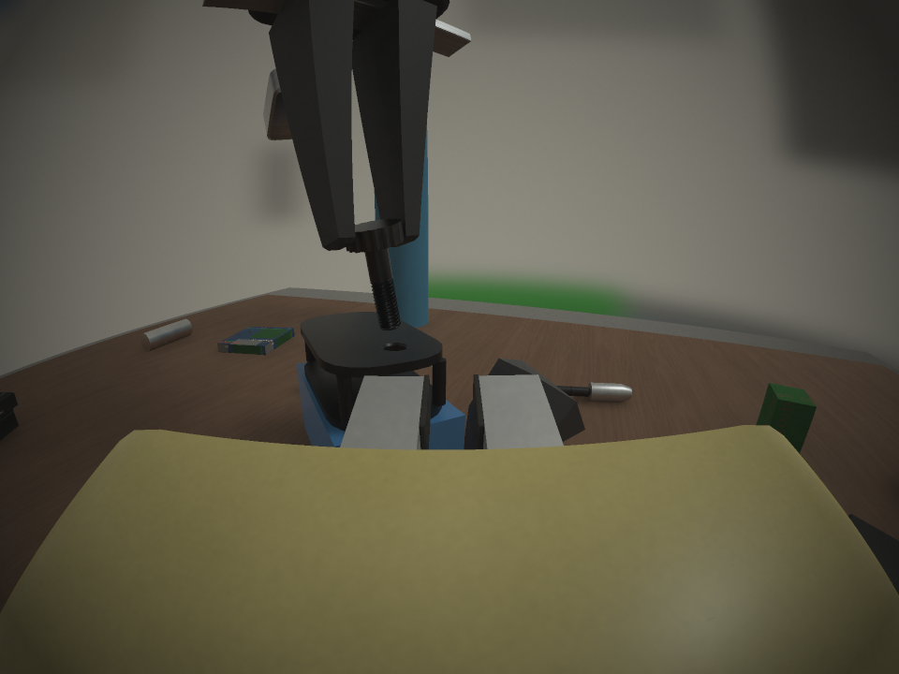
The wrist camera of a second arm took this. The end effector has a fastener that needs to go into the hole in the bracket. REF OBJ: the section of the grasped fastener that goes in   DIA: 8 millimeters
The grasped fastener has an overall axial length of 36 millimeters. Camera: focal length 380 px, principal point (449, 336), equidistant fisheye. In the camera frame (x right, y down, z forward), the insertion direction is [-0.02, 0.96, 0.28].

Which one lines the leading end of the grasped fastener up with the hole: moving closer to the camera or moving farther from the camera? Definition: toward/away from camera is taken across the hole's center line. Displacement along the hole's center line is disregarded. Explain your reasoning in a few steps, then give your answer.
Bottom at (390, 326), hole at (394, 346)
Gap along the axis ≈ 8.6 mm
Pushed straight in, it lands at (390, 349)
Its miss has a component of 2.2 px closer to the camera
Scale that way ≈ 0.85 px/mm
Offset = 2.2 / 0.85 = 2.6 mm
Answer: farther

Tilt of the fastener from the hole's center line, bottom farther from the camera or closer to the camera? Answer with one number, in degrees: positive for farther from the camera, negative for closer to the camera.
10

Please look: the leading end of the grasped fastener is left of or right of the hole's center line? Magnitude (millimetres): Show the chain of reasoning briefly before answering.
Bottom at (390, 326), hole at (394, 346)
Gap along the axis ≈ 8.6 mm
Pushed straight in, it lands at (390, 349)
Its miss has a component of 4.0 px left
Scale that way ≈ 2.75 px/mm
Offset = 4.0 / 2.75 = 1.5 mm
Answer: 1.5 mm left

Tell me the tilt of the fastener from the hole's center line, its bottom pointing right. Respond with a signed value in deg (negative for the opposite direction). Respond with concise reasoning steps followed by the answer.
Bottom at (390, 326)
30 mm back along its center line: (375, 243)
If it were straight, that would be at (389, 240)
The difference has a component of 13.8 px left
At about 3.01 px/mm, that's 13.8 / 3.01 = 4.6 mm
Its rear end leans asin(4.6 / 30) = 9° that way, so its bottom points right
Answer: 9
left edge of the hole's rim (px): (383, 347)
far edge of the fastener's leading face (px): (389, 321)
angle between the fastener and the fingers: 21°
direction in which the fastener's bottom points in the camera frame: [0.11, 0.88, 0.46]
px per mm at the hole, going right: 2.7
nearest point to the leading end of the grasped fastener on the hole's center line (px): (394, 324)
